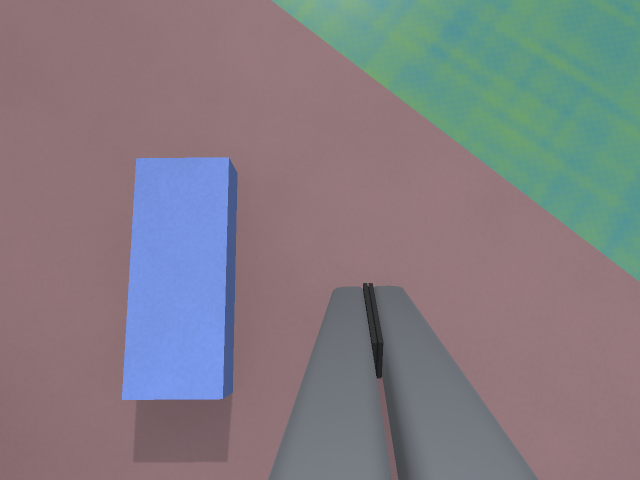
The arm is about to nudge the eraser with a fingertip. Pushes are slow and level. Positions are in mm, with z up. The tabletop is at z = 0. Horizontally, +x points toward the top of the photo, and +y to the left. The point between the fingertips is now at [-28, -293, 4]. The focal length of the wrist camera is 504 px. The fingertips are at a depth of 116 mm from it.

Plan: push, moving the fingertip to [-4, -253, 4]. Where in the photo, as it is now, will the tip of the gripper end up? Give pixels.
[196, 199]

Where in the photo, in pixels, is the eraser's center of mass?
[184, 276]

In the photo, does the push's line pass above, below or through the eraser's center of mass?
Above it

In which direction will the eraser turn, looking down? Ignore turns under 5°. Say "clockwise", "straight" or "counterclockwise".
counterclockwise
